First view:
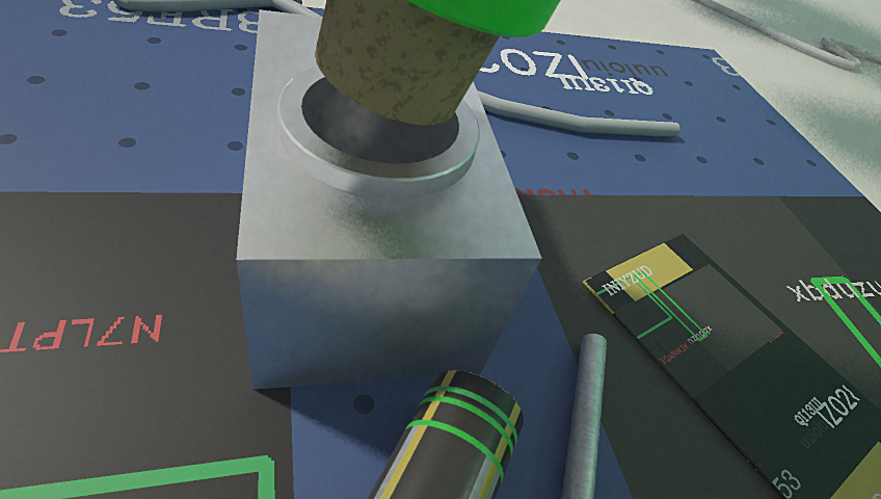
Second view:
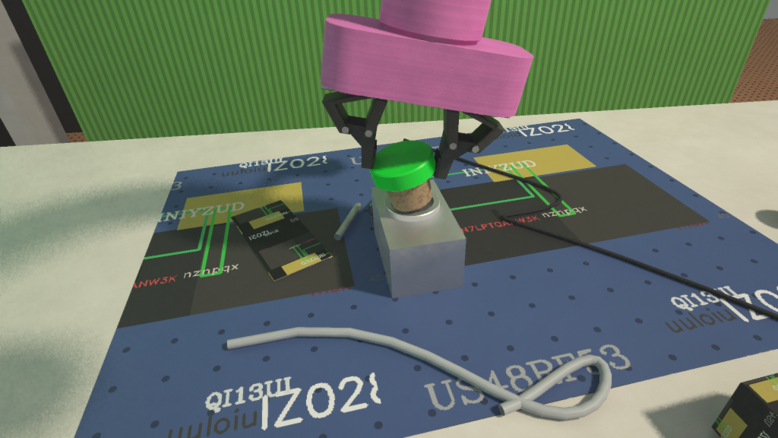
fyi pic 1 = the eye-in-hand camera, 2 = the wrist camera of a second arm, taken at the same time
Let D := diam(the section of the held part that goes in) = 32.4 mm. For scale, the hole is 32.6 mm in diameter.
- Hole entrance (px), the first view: (382, 112)
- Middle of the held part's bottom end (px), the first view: (388, 78)
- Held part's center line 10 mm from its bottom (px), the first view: (406, 33)
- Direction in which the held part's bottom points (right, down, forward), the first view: [-0.41, 0.66, 0.63]
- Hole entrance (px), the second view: (412, 200)
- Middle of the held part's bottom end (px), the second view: (411, 198)
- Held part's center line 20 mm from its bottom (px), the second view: (405, 175)
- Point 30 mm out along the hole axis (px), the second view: (411, 165)
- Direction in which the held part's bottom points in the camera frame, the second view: [0.26, 0.76, 0.60]
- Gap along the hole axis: 5.2 mm
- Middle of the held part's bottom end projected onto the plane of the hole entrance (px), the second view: (412, 204)
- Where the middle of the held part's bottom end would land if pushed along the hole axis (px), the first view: (385, 100)
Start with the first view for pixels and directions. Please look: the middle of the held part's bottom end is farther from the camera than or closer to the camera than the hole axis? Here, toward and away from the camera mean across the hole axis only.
Farther
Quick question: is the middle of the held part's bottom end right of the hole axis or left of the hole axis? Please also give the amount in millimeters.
0.1 mm right
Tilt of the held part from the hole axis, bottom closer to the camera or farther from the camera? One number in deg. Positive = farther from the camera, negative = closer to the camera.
-4
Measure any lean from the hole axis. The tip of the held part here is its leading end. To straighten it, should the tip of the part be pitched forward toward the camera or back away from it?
The tip should be pitched back away from the camera.
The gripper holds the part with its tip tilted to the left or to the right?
The tip is tilted to the left.
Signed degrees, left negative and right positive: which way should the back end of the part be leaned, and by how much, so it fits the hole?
-13°
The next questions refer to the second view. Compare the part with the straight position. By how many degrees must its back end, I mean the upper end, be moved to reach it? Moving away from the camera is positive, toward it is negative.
+4°
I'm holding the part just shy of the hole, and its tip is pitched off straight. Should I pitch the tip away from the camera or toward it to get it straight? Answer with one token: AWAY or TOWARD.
TOWARD
